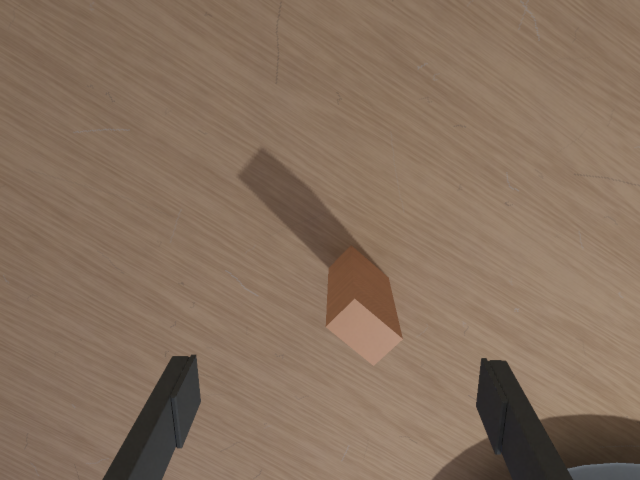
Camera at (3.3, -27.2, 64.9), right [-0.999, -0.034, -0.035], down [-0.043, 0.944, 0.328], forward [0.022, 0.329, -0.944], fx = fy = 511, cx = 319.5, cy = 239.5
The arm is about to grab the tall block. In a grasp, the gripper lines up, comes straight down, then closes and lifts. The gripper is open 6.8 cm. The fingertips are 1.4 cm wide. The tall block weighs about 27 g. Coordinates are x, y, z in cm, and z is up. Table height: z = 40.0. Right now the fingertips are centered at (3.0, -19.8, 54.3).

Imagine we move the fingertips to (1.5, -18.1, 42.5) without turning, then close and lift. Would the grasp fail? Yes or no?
Yes
